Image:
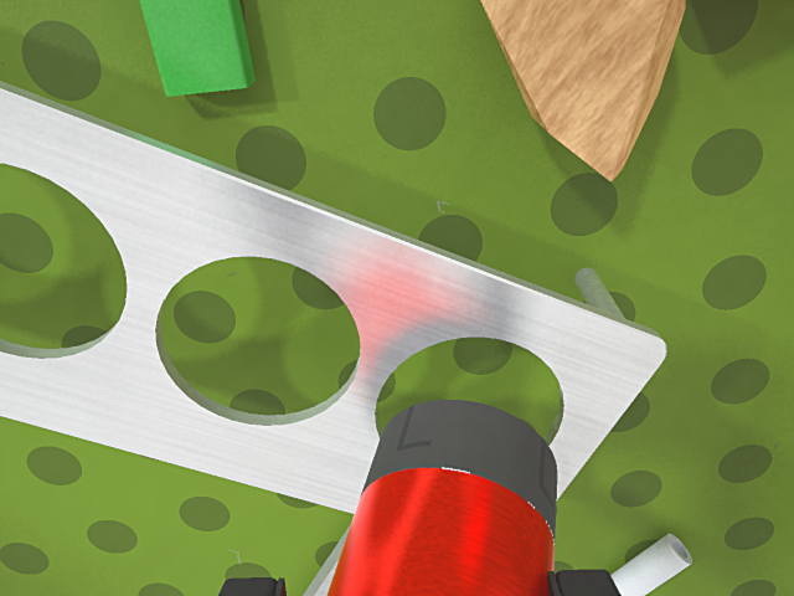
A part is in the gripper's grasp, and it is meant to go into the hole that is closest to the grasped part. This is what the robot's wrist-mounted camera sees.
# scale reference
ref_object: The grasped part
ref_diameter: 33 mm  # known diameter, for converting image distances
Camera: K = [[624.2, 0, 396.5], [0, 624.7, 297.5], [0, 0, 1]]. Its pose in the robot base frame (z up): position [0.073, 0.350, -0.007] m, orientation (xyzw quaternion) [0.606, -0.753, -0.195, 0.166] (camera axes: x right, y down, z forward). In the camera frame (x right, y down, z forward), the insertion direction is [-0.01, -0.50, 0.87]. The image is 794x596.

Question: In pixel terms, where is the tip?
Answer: (466, 462)

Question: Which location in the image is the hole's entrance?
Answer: (469, 416)

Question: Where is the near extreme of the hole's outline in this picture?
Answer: (457, 338)

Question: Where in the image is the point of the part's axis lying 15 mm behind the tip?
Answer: (452, 533)

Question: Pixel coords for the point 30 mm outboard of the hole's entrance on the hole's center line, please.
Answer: (492, 549)

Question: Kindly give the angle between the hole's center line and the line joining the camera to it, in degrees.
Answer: 41.0

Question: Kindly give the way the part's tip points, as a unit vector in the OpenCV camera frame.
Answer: [0.24, -0.58, 0.78]

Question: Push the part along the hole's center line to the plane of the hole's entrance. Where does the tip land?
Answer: (462, 438)

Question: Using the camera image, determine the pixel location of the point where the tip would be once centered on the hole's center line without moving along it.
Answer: (473, 439)

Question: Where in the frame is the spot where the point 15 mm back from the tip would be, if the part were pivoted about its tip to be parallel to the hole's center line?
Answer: (476, 528)

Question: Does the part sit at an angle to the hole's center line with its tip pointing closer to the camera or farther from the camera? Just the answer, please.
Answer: closer

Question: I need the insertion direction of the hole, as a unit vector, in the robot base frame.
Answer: [0.00, 0.00, -1.00]

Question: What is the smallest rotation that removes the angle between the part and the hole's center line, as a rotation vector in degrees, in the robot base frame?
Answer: [16, 4, 0]

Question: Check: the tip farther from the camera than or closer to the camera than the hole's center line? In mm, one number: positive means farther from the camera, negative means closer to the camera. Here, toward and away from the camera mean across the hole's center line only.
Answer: 5

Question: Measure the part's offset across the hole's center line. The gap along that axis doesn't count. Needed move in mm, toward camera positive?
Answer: 5 mm

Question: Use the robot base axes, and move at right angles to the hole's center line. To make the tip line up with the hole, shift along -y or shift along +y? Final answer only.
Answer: -y

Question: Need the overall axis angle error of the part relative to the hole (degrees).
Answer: 16.0
